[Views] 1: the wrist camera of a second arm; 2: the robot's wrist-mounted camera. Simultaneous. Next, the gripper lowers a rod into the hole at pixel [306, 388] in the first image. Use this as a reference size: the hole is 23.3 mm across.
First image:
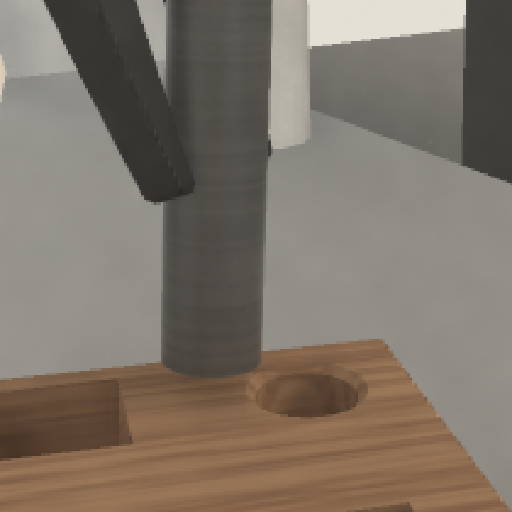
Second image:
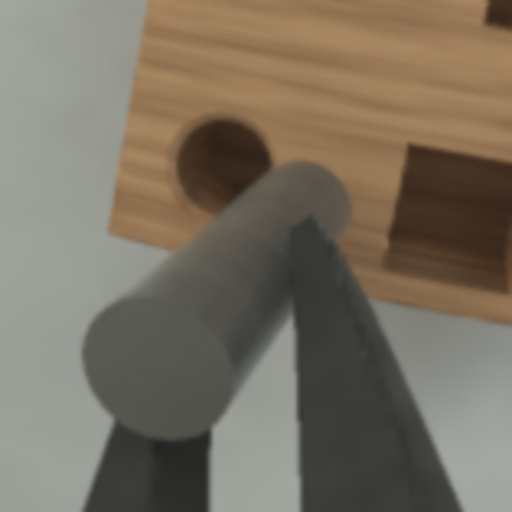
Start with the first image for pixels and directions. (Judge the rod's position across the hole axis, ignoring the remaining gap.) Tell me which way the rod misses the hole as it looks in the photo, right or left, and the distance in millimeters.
Left, 21.1 millimeters
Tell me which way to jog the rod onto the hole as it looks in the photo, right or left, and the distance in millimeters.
Right, 21.1 millimeters
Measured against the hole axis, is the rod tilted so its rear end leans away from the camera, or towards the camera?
Away
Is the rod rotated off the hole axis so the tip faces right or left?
Left
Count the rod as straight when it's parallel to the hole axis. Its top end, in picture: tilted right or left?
right
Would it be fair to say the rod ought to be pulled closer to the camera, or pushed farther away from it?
pushed
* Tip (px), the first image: (211, 358)
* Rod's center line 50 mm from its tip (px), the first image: (216, 136)
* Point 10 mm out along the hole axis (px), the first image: (306, 347)
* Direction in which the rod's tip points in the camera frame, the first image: [-0.03, 0.99, 0.16]
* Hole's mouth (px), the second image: (222, 170)
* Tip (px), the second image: (301, 209)
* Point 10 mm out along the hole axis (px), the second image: (211, 177)
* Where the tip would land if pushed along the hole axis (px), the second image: (307, 201)
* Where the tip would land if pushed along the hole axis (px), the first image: (212, 393)
